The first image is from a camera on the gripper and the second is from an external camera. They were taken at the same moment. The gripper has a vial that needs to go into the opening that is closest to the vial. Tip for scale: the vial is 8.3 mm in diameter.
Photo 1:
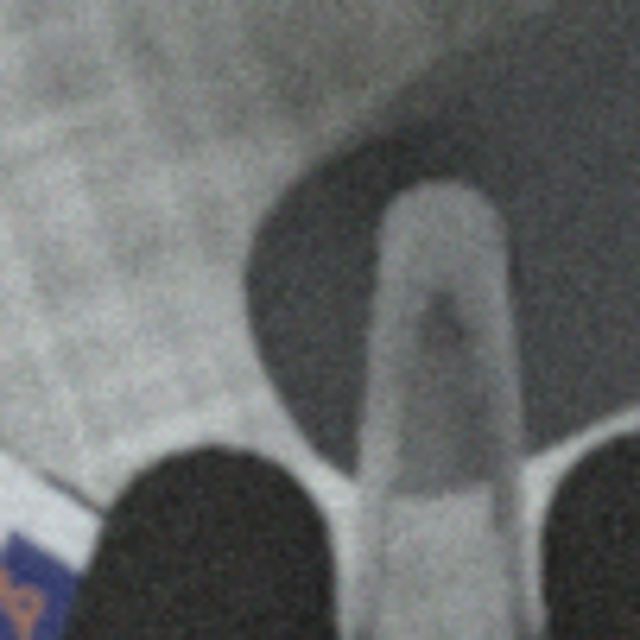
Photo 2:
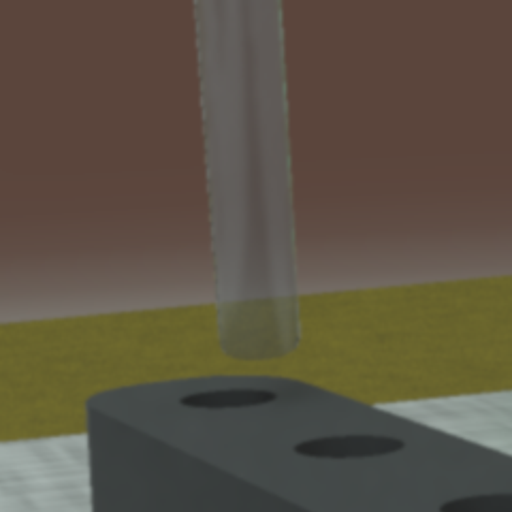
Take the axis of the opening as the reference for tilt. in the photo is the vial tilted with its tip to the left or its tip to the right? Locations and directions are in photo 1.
left

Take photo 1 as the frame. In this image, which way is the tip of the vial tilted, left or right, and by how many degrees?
Left, 9.9 degrees

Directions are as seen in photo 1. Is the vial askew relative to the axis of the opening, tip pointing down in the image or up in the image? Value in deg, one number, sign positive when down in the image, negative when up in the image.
-0.5

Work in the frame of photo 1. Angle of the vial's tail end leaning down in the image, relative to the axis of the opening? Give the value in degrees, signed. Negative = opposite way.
0.5

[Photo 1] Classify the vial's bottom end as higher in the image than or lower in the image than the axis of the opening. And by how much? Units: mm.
3.6 mm higher

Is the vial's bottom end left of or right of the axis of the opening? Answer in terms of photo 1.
Right

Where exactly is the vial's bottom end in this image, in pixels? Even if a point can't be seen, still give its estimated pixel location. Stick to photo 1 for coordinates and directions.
[442, 240]

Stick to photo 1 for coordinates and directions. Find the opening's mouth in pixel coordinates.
[442, 275]

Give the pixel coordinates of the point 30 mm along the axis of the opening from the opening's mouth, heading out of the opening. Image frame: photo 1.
[353, 400]

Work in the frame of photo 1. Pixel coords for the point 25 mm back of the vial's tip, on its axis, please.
[442, 346]

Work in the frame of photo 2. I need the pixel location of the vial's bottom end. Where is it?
[260, 348]

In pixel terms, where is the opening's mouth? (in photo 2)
[228, 398]

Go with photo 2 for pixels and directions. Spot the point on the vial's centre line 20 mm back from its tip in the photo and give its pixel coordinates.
[247, 159]

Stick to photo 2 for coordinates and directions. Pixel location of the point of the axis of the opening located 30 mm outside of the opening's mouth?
[216, 107]

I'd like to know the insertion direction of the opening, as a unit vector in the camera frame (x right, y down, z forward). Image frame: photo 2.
[0.07, 0.96, 0.27]

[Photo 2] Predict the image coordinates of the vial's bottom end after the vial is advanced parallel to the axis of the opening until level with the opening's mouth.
[262, 399]

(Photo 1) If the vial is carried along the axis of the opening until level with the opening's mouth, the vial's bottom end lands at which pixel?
[455, 222]

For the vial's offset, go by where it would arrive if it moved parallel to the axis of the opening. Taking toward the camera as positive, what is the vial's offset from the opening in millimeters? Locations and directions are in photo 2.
1.4 mm

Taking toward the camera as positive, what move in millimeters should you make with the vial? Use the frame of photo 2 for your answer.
-1.4 mm
